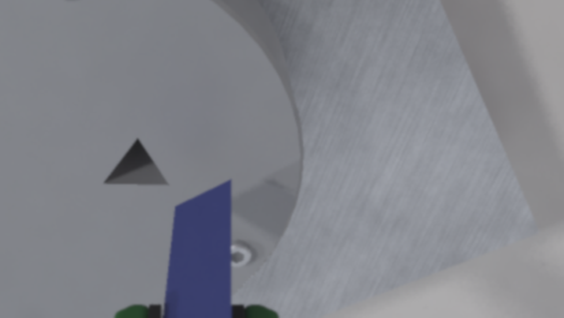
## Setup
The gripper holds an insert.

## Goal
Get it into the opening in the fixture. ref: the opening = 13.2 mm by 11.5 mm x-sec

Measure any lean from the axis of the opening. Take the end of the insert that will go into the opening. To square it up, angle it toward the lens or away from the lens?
Toward the lens
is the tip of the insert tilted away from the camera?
yes
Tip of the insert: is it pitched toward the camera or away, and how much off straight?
Away, 9°
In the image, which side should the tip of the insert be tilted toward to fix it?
Left
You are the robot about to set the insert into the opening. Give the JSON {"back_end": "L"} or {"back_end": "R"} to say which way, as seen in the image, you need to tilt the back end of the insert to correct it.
{"back_end": "R"}
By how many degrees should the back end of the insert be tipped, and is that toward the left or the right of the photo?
4°, toward the right.
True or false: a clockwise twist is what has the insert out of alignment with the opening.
True
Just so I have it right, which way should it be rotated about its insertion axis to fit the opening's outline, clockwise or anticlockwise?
Anticlockwise
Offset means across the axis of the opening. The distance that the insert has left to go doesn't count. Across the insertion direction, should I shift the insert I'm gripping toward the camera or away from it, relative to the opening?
I should shift it toward the camera.
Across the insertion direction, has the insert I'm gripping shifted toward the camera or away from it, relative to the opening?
It has shifted away from the camera.
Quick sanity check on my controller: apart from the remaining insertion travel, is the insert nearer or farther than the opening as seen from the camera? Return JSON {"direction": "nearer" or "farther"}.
{"direction": "farther"}
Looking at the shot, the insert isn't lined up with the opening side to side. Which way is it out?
Right
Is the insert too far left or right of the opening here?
right
